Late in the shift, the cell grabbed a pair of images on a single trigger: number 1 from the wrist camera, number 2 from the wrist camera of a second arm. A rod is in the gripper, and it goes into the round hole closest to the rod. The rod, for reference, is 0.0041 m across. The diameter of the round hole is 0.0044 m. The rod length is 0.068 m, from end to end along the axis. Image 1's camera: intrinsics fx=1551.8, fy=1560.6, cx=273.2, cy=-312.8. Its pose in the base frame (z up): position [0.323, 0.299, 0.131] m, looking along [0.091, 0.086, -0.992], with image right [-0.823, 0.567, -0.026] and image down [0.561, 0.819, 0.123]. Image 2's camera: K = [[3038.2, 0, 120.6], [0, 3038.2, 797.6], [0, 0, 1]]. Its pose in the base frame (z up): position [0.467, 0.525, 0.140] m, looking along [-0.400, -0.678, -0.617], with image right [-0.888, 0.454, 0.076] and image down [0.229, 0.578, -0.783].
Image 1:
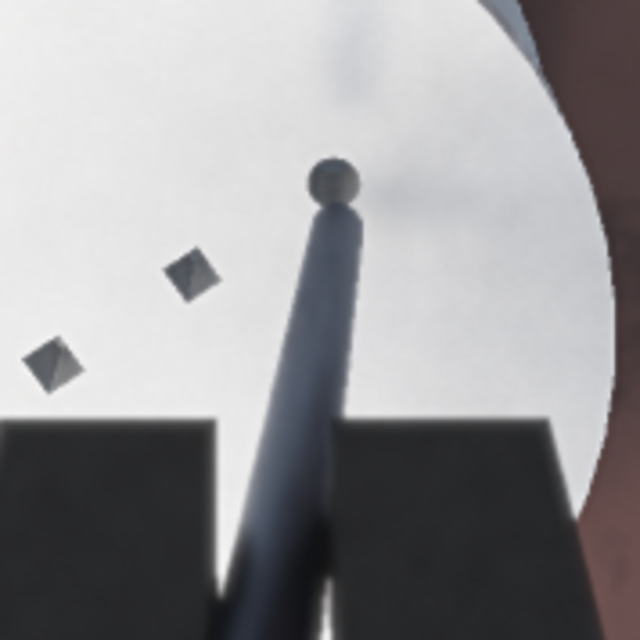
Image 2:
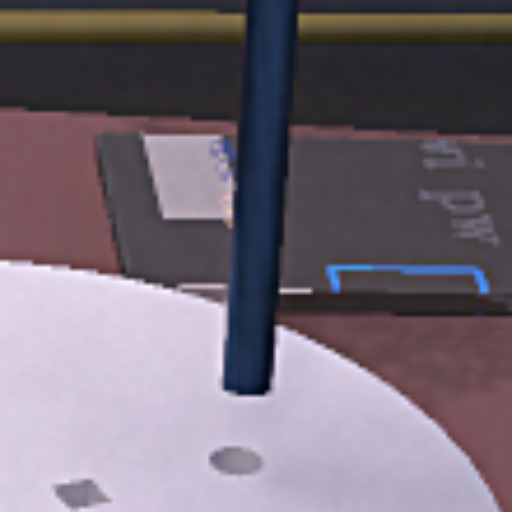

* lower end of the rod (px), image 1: (337, 229)
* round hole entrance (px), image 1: (333, 183)
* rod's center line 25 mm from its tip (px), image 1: (320, 329)
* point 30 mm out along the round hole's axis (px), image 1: (339, 394)
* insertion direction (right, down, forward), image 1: [0.03, -0.12, 0.99]
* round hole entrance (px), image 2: (236, 461)
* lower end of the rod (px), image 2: (247, 388)
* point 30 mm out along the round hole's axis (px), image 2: (275, 122)
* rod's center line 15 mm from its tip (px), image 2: (259, 202)
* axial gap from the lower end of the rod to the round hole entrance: 7.2 mm
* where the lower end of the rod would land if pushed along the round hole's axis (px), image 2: (238, 464)
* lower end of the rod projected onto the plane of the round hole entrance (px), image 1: (336, 188)
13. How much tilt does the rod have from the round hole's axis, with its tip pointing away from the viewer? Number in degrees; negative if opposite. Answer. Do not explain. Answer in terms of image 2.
-13.0
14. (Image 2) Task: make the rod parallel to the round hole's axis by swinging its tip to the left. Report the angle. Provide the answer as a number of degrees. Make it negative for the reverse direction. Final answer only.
2.8
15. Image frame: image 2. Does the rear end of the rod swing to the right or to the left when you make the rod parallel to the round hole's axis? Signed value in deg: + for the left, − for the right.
-2.8
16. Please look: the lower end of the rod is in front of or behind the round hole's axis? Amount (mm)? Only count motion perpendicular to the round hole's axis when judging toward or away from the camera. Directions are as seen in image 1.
0.5 mm behind
